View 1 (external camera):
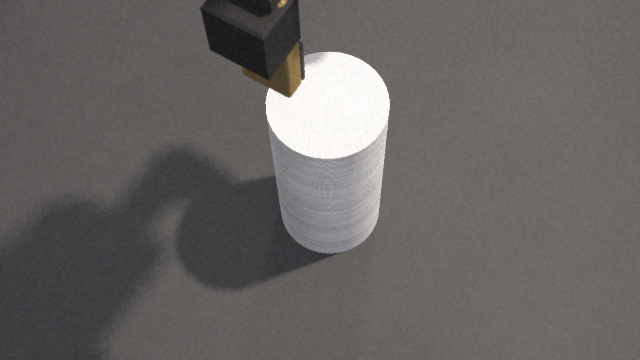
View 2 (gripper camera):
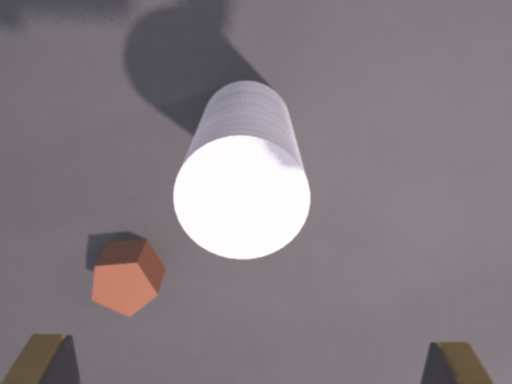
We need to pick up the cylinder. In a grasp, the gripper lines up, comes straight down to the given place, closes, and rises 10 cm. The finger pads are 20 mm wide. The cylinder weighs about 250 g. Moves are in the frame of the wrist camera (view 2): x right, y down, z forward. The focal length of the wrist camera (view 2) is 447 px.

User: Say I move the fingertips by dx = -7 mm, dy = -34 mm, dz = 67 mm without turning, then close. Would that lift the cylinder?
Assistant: No.
